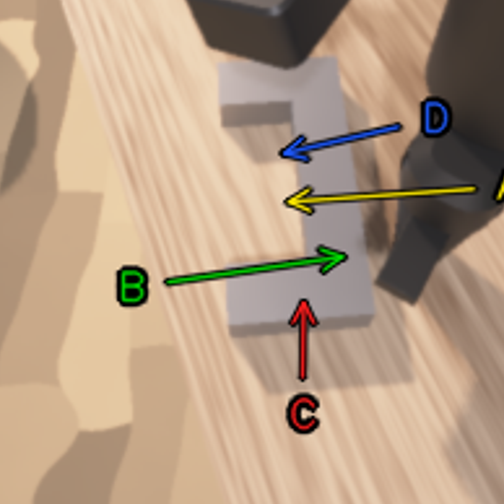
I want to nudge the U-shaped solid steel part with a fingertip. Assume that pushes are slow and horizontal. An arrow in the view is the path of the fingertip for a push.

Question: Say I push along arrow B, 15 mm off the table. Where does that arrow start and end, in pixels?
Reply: From [167, 282] to [342, 256]

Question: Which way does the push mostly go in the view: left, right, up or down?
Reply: right

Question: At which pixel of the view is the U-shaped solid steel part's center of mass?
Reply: [302, 184]

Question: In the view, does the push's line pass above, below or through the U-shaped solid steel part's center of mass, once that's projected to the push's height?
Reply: Below it

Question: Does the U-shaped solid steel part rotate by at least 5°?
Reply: Yes.
